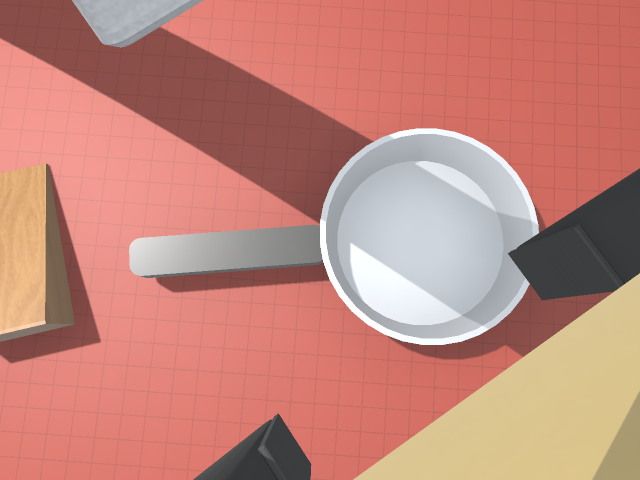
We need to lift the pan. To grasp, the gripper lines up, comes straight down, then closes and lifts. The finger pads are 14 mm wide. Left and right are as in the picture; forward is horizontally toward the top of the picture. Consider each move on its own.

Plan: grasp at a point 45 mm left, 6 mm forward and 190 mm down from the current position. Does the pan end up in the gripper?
No

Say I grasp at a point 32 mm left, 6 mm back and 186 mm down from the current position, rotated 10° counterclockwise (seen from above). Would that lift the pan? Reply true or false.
false

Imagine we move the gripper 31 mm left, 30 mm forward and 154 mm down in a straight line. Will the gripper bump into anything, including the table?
No
